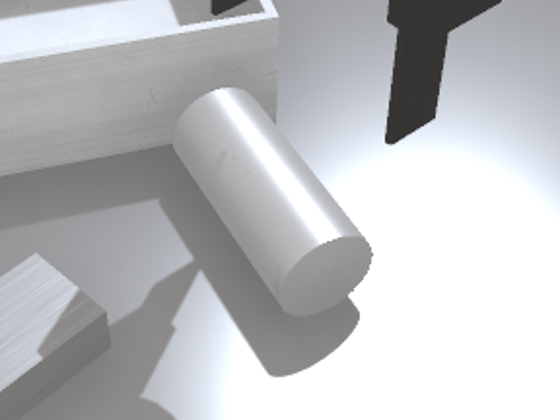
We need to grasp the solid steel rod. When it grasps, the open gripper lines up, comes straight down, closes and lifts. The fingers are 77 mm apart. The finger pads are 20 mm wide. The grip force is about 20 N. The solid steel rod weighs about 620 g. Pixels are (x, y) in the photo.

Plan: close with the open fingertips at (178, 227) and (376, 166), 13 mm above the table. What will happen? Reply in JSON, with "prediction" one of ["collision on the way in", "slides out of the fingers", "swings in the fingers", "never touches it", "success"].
{"prediction": "success"}
